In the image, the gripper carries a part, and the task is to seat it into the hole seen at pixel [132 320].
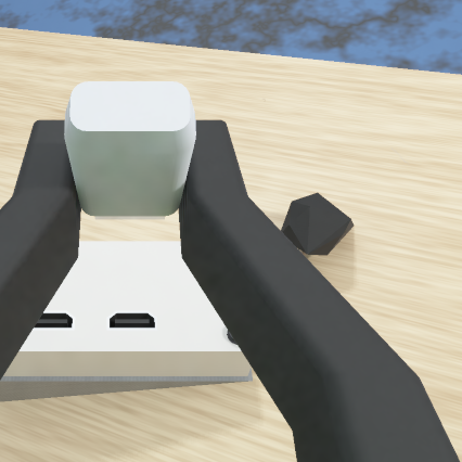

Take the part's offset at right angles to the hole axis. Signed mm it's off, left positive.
0.8 mm
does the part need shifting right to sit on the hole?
yes
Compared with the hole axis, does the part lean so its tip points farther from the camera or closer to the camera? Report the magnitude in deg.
18° farther
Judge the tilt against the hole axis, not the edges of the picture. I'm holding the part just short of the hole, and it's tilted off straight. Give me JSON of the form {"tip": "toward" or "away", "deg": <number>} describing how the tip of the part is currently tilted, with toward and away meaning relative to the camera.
{"tip": "away", "deg": 18}
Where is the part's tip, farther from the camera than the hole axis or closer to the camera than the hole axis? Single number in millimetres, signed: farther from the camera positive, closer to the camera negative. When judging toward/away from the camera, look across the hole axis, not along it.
-18.3
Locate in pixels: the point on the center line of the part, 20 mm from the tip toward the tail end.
(130, 174)
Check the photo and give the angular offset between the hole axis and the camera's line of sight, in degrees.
26
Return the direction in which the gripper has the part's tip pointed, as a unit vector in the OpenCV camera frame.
[0.00, 0.38, 0.93]
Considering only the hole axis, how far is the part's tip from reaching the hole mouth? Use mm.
87.1 mm
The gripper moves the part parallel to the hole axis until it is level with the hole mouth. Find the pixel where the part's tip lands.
(129, 375)
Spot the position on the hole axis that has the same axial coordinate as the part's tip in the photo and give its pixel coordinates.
(134, 142)
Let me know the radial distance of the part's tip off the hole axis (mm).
18.3
